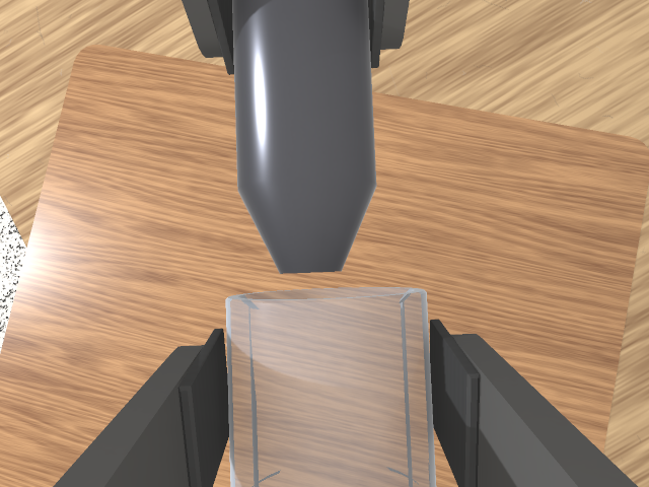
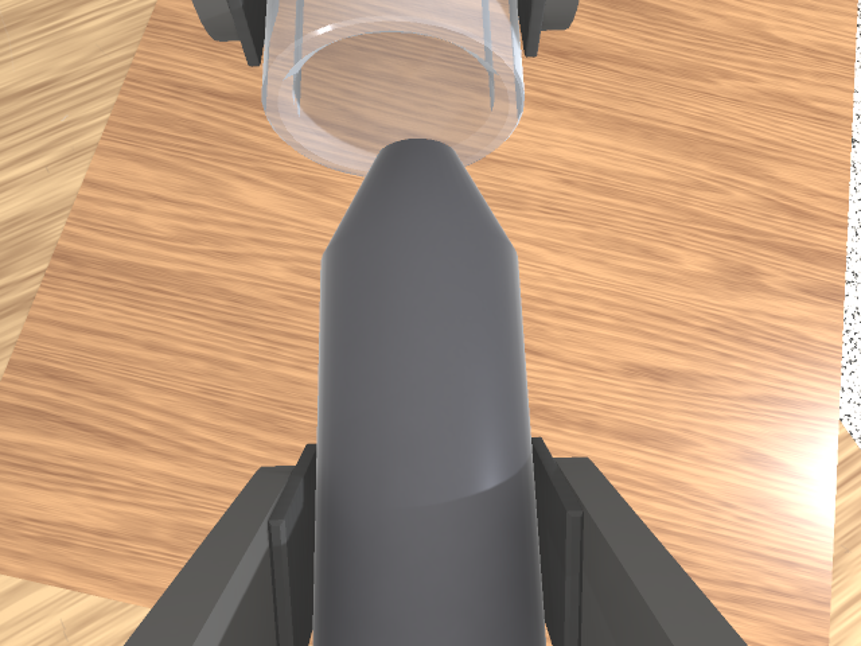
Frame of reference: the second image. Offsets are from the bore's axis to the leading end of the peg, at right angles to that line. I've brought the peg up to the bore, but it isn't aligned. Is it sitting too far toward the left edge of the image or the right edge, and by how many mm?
The right edge, 3.2 mm
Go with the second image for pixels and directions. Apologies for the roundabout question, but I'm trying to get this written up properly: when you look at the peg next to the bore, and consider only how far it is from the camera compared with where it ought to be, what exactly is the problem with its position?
It's too far from the camera
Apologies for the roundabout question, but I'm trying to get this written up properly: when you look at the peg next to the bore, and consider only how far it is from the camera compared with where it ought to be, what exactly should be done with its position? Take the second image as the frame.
Move it closer to the camera
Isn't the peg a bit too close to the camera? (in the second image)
No
